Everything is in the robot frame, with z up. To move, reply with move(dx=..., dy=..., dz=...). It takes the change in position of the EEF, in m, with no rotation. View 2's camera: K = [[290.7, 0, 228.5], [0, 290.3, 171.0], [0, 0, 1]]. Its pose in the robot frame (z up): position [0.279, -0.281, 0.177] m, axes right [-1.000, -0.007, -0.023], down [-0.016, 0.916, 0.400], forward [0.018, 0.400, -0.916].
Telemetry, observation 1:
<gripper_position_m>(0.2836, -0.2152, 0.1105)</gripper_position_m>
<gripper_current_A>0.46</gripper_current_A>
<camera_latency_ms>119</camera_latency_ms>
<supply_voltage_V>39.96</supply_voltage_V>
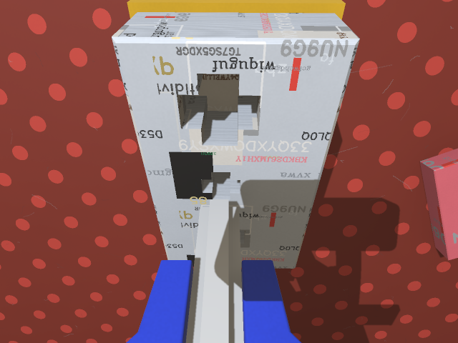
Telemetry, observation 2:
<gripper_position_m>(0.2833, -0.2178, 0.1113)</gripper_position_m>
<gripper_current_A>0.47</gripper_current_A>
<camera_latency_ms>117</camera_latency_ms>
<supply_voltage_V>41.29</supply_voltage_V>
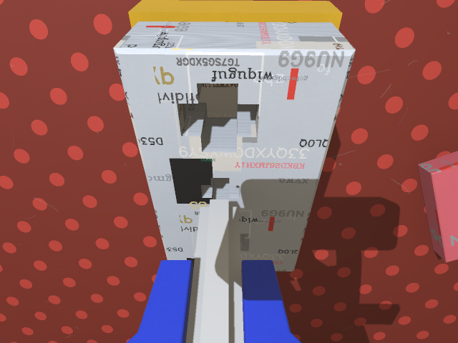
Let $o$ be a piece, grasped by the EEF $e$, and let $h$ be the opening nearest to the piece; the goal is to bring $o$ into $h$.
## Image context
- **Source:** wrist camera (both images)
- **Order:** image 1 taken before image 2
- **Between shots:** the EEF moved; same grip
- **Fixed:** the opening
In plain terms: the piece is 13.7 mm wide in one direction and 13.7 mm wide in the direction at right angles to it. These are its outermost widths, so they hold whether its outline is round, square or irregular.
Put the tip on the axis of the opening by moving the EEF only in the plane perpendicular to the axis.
move(dx=0.0000, dy=-0.0036, dz=0.0011)
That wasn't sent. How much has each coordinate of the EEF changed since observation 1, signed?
(-0.0003, -0.0026, 0.0008)
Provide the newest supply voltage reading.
41.29 V
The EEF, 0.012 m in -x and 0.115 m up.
move(dx=-0.0120, dy=0.0000, dz=0.1150)
